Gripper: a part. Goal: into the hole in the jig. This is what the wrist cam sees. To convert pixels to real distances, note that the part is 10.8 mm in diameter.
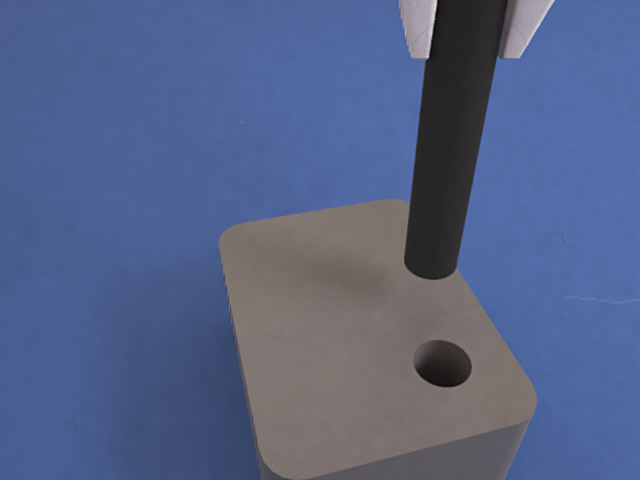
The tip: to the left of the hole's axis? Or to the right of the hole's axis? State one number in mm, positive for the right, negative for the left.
-6
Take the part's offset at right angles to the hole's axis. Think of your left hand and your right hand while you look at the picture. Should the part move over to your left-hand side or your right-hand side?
It should move over to the right-hand side.
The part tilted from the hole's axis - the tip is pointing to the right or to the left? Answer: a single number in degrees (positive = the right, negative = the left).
1
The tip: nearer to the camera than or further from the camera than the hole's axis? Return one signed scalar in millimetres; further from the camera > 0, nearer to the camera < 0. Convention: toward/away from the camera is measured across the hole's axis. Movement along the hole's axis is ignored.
17
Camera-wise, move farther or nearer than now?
Nearer
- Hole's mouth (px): (442, 362)
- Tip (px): (430, 261)
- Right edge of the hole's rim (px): (471, 369)
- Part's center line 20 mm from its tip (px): (442, 181)
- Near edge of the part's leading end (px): (426, 279)
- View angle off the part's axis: 48°
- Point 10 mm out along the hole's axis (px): (449, 329)
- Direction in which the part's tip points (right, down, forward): [0.02, 0.76, 0.65]
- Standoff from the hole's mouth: 10 mm
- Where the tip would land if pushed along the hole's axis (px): (424, 295)
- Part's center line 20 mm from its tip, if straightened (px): (443, 181)
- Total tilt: 1°
